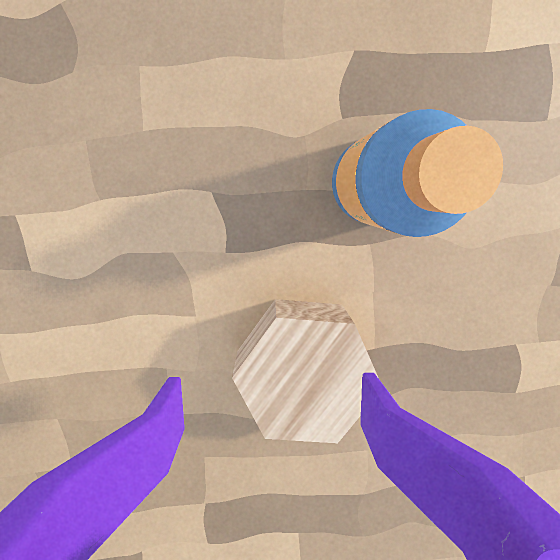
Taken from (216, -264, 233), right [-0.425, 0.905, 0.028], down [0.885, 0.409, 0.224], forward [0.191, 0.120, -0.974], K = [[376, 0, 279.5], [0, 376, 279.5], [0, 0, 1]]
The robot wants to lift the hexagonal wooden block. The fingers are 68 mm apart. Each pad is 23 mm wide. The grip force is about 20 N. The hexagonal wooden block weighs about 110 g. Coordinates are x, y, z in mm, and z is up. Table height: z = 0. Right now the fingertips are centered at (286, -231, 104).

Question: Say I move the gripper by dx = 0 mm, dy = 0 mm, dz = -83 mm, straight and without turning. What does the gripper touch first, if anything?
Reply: The hexagonal wooden block

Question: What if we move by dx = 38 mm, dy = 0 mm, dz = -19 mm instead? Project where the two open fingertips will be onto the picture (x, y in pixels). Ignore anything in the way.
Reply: (159, 451) and (311, 447)

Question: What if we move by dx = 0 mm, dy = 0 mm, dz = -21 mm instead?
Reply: (193, 377) and (349, 374)
